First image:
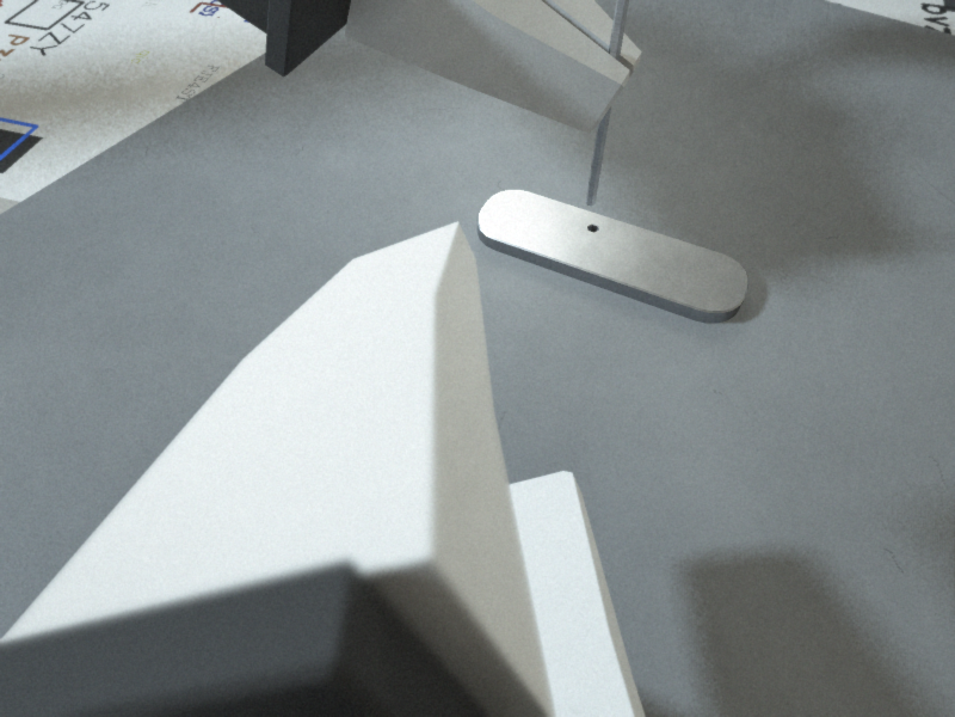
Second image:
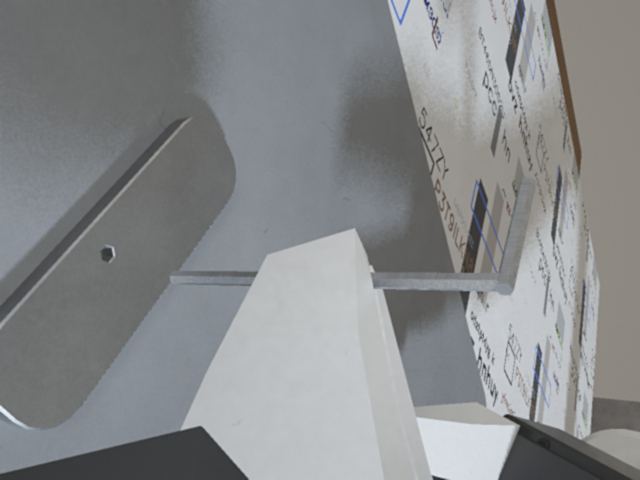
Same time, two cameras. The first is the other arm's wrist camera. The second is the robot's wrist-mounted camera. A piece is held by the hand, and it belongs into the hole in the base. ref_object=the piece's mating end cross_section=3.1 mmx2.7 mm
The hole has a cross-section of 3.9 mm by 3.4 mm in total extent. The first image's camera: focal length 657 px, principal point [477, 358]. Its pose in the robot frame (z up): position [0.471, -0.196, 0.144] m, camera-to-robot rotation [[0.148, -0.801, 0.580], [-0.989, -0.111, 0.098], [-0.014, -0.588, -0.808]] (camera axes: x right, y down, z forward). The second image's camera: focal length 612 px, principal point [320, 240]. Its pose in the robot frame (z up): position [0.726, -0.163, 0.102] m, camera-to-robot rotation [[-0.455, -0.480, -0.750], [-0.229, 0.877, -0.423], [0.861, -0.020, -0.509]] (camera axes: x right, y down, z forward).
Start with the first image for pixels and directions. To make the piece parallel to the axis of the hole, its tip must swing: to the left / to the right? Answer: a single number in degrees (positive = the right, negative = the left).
0
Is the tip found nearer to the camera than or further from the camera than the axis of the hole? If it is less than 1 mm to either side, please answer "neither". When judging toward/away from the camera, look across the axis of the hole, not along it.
Nearer
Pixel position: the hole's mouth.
[593, 228]
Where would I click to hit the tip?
[590, 203]
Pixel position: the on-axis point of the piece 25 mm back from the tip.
[601, 134]
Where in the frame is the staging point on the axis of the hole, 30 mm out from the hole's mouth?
[605, 153]
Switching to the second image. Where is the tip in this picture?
[173, 277]
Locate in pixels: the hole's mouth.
[107, 253]
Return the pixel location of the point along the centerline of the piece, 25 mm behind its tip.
[265, 278]
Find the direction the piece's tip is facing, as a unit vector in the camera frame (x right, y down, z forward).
[-0.86, 0.02, 0.51]
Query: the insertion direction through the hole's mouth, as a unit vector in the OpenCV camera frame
[-0.86, 0.02, 0.51]
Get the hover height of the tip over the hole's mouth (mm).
16.0
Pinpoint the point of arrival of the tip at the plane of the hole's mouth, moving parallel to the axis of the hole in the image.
[123, 276]
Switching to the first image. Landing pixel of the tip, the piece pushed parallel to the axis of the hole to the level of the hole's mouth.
[584, 240]
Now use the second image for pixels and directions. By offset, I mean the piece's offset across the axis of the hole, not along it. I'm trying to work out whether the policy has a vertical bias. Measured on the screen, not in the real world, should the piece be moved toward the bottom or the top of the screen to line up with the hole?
Top
